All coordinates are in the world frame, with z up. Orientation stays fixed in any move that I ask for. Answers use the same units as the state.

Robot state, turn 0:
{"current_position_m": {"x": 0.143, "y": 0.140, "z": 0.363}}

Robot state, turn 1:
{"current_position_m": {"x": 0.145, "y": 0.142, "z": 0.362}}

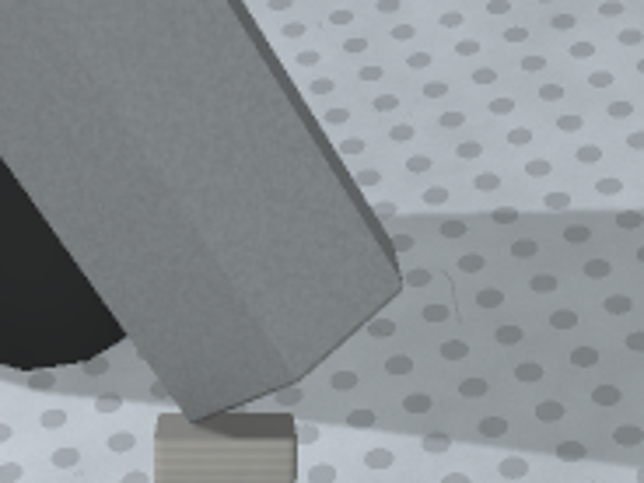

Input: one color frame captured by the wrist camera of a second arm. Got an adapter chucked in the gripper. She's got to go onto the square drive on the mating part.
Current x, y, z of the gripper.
{"x": 0.145, "y": 0.142, "z": 0.362}

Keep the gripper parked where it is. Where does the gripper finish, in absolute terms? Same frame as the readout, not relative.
{"x": 0.145, "y": 0.142, "z": 0.362}

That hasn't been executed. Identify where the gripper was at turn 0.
{"x": 0.143, "y": 0.140, "z": 0.363}
